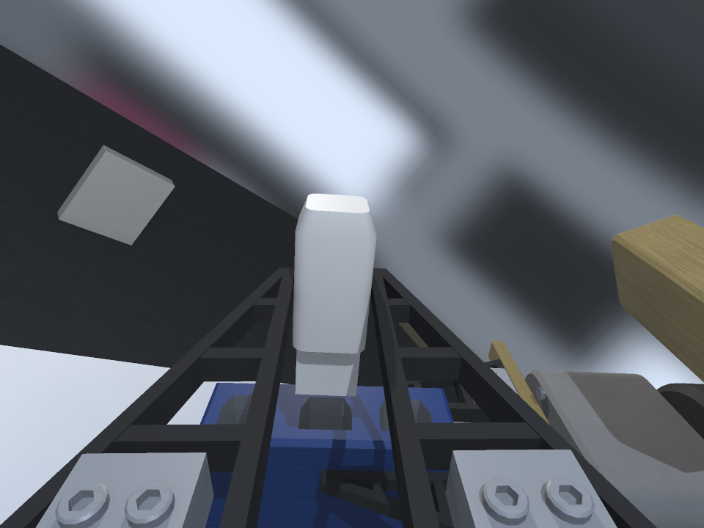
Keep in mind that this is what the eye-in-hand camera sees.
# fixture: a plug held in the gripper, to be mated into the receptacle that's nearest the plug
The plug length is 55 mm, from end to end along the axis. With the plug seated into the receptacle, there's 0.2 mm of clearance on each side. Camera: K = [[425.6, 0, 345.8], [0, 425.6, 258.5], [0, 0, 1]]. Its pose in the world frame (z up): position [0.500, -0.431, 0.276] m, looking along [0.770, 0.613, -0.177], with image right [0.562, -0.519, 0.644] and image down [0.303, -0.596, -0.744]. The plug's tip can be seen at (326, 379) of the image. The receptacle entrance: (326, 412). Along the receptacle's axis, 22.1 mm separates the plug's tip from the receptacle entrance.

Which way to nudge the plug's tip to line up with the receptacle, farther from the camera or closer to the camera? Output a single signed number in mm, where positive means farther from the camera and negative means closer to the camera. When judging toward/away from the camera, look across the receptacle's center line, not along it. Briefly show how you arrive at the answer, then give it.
Tip at (326, 379), receptacle at (326, 412)
Gap along the axis ≈ 22.1 mm
Pushed straight in, it lands at (325, 433)
Its miss has a component of 20.5 px closer to the camera
Scale that way ≈ 2.31 px/mm
Offset = 20.5 / 2.31 = 8.9 mm
=> +8.9
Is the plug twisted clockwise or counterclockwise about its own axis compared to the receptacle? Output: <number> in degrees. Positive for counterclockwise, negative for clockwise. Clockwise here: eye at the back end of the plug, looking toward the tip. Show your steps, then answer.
Across its tip, its midline runs from (297, 378) to (354, 380)
Matched to the receptacle, that would run from (297, 377) to (354, 381)
So it's rolled about 1° counterclockwise
=> +1
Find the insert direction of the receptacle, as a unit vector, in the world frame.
[0.58, -0.27, -0.77]
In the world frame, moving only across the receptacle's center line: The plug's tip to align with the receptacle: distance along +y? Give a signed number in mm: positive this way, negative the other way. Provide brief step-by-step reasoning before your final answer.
Move right ≈ 0.1 mm, along [0.60, -0.50, 0.62]
Move farther from the camera ≈ 8.9 mm, along [0.55, 0.82, 0.13]
y: 0.1 × -0.5 + 8.9 × 0.82 = 7.2 mm
=> +7.2
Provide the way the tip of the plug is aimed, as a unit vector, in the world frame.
[0.54, -0.27, -0.80]
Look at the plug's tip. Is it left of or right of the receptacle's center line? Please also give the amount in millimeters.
Left, 0.1 mm
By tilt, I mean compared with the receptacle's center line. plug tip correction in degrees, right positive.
2
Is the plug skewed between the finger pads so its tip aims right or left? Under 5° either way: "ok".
ok
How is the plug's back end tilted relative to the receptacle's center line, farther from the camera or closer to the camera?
Farther
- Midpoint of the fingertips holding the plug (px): (332, 275)
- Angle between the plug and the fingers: 92°
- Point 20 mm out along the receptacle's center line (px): (326, 366)
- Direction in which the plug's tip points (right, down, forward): [-0.07, 0.92, 0.39]
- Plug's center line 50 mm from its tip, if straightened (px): (328, 223)
